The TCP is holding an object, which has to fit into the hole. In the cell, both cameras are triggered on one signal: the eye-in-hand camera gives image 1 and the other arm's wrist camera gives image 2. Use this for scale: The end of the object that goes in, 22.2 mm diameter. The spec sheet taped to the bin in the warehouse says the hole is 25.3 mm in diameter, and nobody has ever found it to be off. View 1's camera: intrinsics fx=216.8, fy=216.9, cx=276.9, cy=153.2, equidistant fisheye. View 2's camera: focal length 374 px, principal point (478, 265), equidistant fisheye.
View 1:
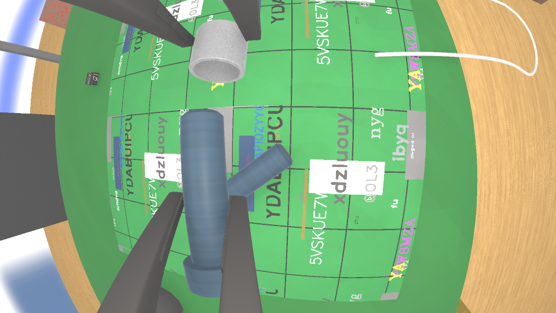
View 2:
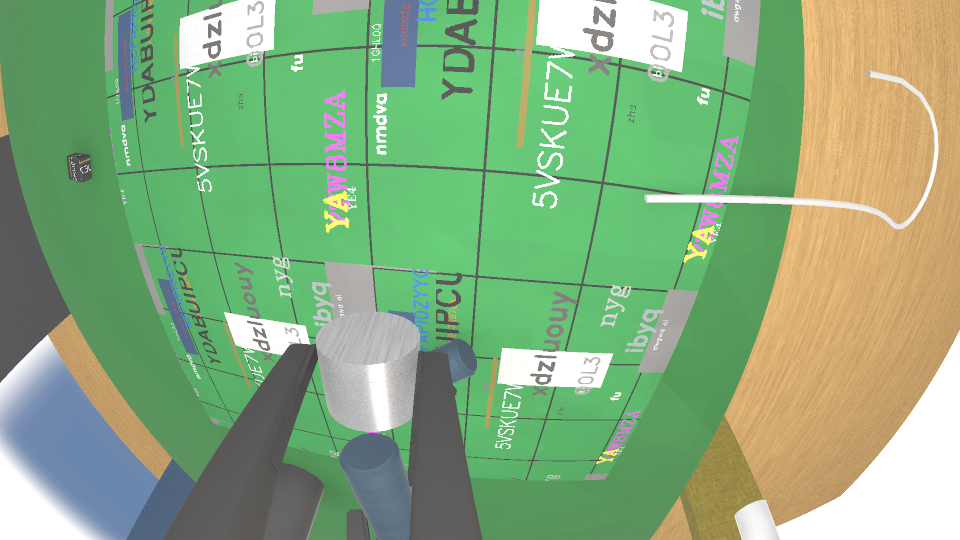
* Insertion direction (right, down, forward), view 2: [0.06, -0.94, -0.33]
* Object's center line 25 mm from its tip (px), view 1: (203, 164)
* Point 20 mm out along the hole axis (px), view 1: (211, 107)

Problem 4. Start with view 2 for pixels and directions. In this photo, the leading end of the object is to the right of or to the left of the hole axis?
Left

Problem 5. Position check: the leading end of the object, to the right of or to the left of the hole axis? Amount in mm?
4.7 mm left
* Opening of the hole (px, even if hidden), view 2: (373, 399)
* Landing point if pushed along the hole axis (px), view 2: (359, 400)
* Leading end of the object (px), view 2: (367, 450)
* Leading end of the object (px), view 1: (201, 114)
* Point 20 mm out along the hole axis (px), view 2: (379, 442)
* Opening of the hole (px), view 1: (216, 72)
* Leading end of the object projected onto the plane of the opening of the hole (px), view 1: (207, 71)

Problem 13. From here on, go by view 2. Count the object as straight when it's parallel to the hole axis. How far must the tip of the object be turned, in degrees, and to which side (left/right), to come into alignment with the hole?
7.0 degrees, right

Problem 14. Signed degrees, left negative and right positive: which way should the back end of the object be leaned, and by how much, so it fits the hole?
-7.0°
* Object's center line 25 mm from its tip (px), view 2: (383, 491)
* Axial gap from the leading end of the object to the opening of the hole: 23.8 mm
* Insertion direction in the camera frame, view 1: [0.04, -0.99, 0.10]
